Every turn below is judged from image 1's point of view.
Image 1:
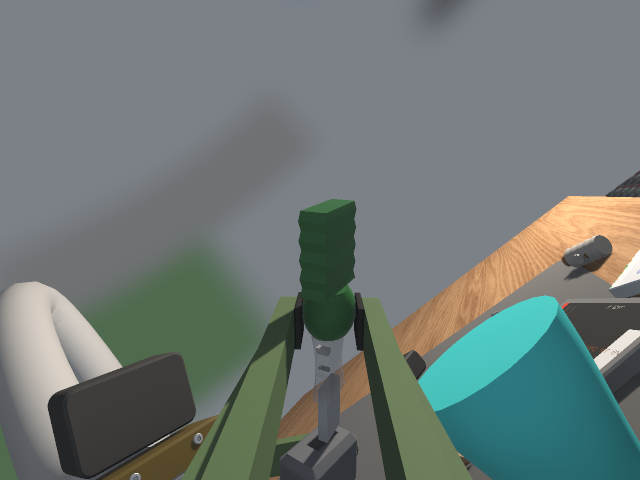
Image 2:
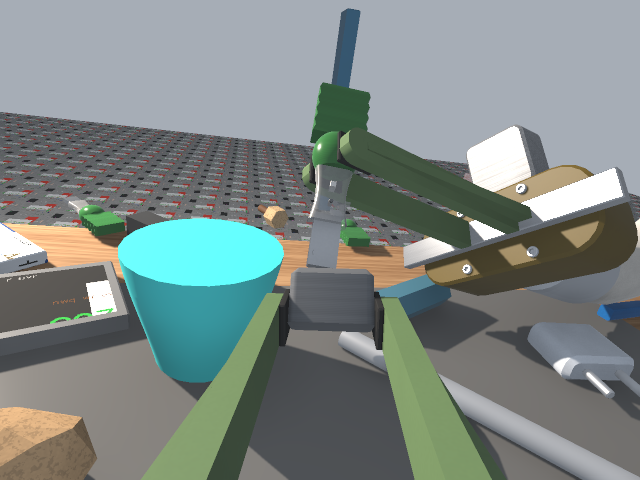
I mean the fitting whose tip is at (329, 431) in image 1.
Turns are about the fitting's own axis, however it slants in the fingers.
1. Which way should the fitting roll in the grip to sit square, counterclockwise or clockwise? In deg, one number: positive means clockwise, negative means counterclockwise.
-26
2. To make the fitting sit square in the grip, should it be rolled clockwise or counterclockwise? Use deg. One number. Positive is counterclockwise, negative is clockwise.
26
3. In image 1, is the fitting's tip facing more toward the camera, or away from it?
away
